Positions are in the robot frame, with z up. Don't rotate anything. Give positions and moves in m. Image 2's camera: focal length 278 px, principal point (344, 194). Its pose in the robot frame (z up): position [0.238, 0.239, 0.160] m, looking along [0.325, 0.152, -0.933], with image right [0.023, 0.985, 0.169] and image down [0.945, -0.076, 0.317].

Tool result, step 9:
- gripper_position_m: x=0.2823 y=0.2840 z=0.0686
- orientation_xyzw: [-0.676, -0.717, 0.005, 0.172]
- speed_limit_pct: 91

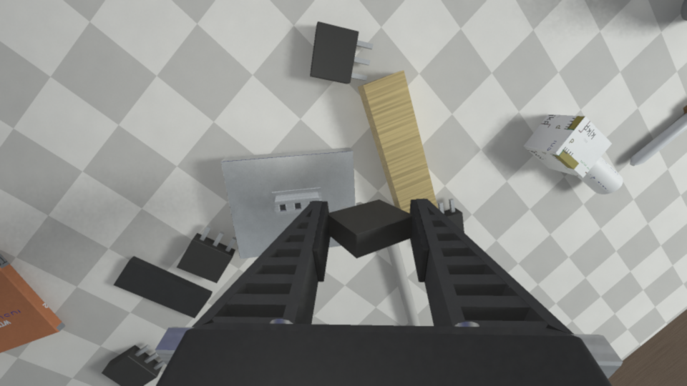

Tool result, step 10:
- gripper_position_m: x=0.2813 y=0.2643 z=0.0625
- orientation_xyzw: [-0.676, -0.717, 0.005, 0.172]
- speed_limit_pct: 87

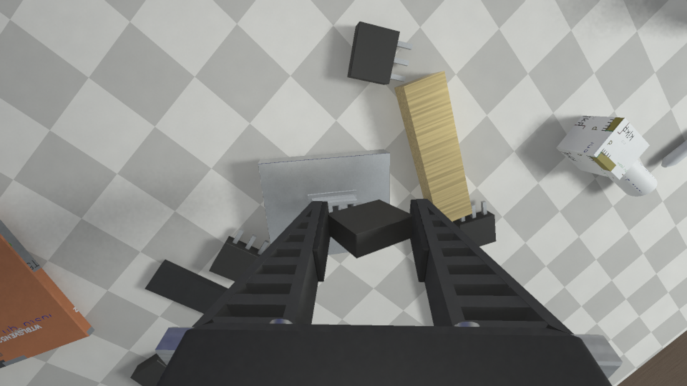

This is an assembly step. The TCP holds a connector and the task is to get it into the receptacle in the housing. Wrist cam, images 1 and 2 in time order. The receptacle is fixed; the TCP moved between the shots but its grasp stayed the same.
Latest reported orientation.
[-0.676, -0.717, 0.005, 0.172]

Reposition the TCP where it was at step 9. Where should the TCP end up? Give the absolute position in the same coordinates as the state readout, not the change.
x=0.2823 y=0.2840 z=0.0686
